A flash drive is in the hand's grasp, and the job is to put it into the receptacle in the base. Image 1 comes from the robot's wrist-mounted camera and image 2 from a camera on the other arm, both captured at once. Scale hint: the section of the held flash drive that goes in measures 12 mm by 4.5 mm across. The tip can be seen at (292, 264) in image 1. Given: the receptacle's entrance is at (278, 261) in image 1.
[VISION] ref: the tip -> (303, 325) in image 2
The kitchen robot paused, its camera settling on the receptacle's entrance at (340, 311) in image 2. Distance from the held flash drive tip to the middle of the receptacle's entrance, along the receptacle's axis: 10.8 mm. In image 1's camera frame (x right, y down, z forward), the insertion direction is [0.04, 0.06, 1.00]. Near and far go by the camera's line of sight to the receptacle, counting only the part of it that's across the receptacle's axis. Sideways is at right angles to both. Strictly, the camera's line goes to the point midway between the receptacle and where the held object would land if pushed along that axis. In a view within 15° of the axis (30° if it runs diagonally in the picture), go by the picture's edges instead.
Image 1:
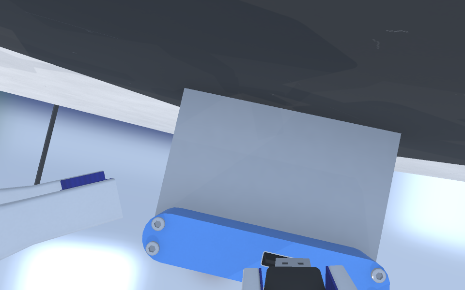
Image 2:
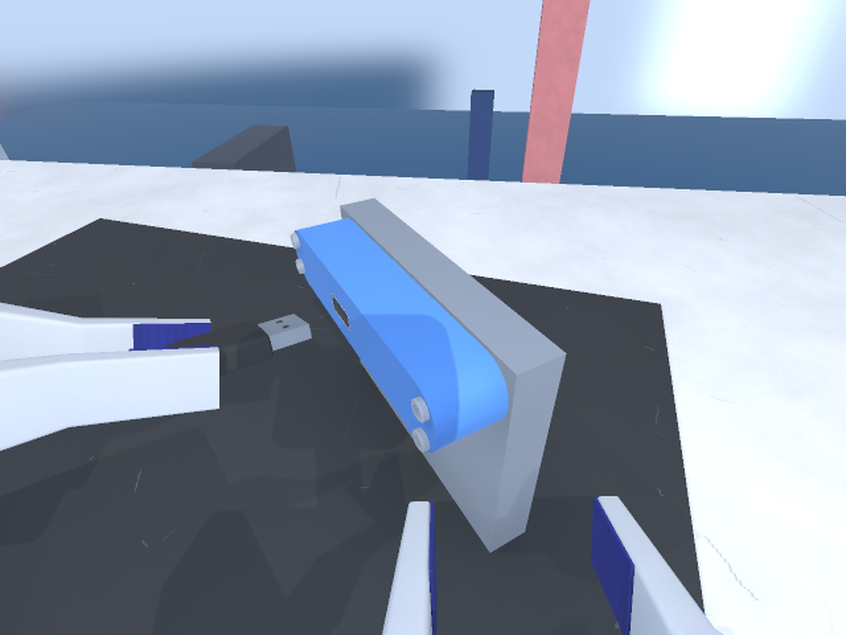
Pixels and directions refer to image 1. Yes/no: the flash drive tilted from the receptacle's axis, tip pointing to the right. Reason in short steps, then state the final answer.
Tip at (292, 264)
20 mm back along its center line: (294, 287)
If it were straight, that would be at (302, 284)
The difference has a component of 9.1 px to the left
At about 3.32 px/mm, that's 9.1 / 3.32 = 2.7 mm
Its tail end leans asin(2.7 / 20) = 8° that way, so its tip points to the right
Answer: Yes

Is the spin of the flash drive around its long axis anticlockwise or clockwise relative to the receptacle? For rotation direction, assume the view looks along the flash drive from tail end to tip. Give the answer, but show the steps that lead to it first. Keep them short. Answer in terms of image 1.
Across its tip, its midline runs from (275, 263) to (309, 264)
Matched to the receptacle, that would run from (276, 259) to (309, 268)
So it's rolled about 15° anticlockwise
Answer: Anticlockwise

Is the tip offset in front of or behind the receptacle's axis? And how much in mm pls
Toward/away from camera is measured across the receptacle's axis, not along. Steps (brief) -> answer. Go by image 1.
Image 1: tip at (292, 264), receptacle at (278, 261)
Image 2: tip at (303, 325), receptacle at (340, 311)
Let g be the gap along the axis, d the offset away from image 1's camera, and s the offset to the right in image 1
s ≈ 4.6 mm
In image 1 it looks 2.2 mm out along the axis: 0.29 g + 0.96 d - 0.05 s = 2.2
In image 2 it looks 11.6 mm out along the axis: 0.97 g + 0.23 s = 11.6
Solving: g = 10.9 mm, d = -0.8 mm
Answer: In front, 0.8 mm
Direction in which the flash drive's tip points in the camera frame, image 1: [0.16, 0.00, 0.99]
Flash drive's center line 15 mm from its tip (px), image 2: (252, 341)
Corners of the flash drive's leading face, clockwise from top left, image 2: (294, 313), (309, 323), (312, 338), (297, 326)
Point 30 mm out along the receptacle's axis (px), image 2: (235, 344)
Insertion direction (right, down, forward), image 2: [0.87, -0.31, 0.38]
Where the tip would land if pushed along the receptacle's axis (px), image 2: (337, 314)
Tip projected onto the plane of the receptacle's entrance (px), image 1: (288, 255)

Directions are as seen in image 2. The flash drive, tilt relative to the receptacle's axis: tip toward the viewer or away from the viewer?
Away

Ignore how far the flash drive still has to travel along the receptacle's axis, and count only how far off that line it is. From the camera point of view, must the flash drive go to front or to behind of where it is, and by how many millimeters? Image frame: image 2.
To front, 4.7 mm

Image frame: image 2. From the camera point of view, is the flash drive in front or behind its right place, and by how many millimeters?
Behind, 4.7 mm
